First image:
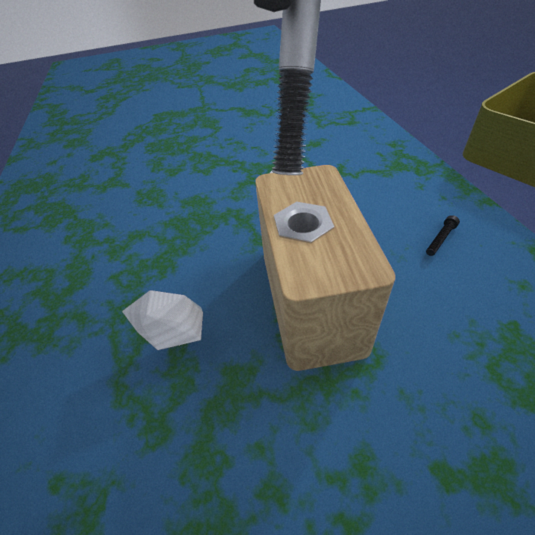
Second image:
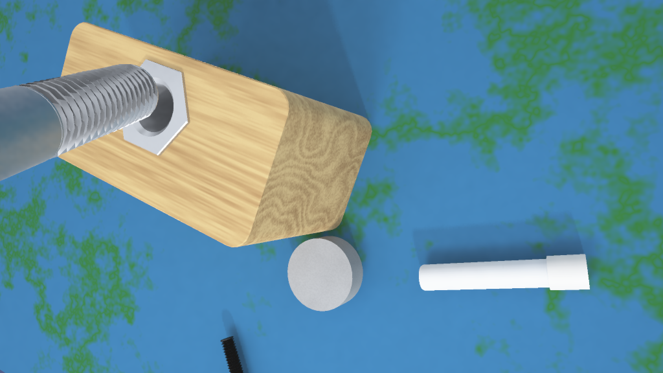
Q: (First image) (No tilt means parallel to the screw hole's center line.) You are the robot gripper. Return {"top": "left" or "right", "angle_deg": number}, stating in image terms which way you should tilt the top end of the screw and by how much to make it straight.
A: {"top": "left", "angle_deg": 6}

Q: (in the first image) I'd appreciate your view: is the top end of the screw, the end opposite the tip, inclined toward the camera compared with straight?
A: No

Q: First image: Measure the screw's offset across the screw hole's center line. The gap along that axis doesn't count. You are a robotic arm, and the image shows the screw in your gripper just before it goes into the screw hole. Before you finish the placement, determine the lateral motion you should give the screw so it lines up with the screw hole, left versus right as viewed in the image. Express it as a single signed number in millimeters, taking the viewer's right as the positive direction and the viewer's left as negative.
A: +10 mm

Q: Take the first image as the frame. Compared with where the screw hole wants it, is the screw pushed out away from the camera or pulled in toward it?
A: Pushed out

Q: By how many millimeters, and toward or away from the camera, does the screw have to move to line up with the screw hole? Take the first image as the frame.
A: 14 mm toward the camera.
